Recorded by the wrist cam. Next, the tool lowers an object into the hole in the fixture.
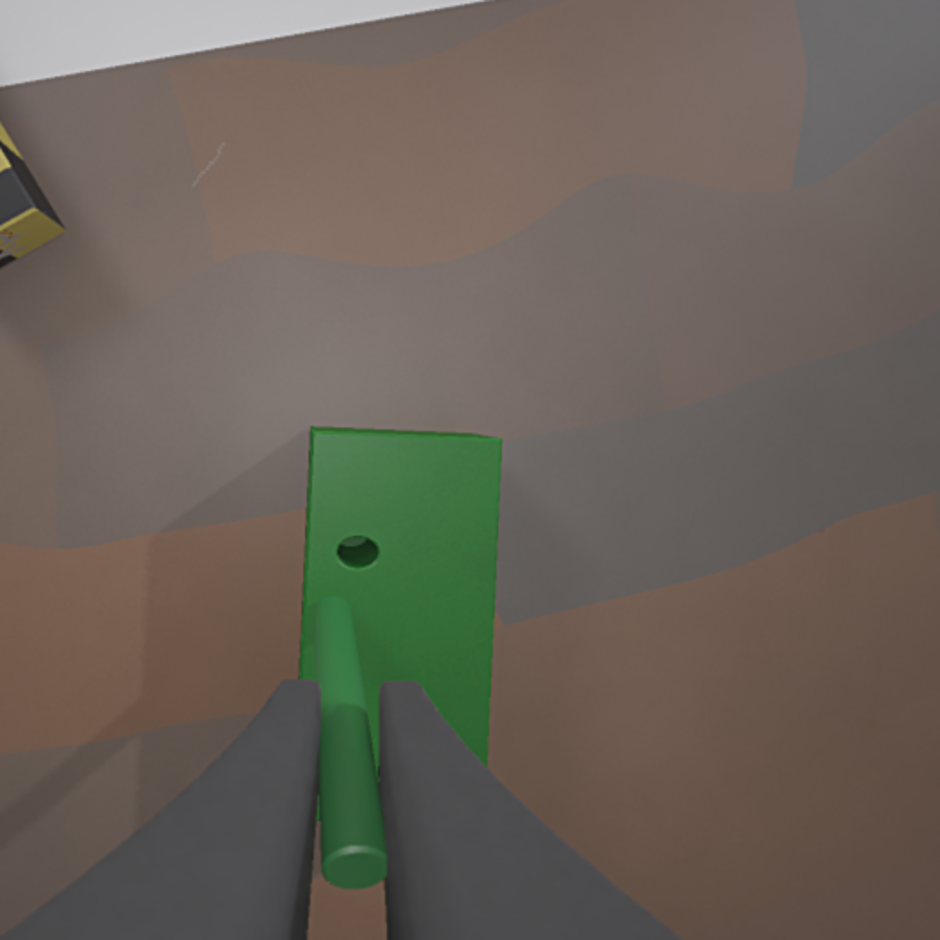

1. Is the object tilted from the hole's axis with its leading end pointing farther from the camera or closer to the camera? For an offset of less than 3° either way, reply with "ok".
Closer

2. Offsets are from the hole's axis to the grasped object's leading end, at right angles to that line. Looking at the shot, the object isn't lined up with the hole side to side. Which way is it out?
Left

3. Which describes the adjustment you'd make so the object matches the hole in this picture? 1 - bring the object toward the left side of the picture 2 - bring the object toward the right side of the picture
2

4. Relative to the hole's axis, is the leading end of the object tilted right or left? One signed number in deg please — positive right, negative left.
2

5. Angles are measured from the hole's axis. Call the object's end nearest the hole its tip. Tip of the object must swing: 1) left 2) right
1

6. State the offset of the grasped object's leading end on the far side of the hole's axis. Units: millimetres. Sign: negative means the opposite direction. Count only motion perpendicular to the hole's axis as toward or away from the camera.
10

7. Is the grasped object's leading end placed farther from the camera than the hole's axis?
Yes

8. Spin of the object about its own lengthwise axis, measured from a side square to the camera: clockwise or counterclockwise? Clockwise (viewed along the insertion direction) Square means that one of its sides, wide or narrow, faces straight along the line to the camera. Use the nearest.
Clockwise
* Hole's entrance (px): (358, 553)
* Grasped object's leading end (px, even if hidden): (332, 607)
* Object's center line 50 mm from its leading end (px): (349, 790)
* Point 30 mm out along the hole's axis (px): (374, 599)
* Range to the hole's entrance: 13.2 cm
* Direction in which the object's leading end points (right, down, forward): [-0.07, -0.14, 0.99]
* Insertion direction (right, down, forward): [-0.08, 0.00, 1.00]
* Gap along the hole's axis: 0 mm
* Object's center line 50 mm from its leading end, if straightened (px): (350, 740)
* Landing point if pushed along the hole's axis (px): (332, 607)
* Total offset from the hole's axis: 13 mm
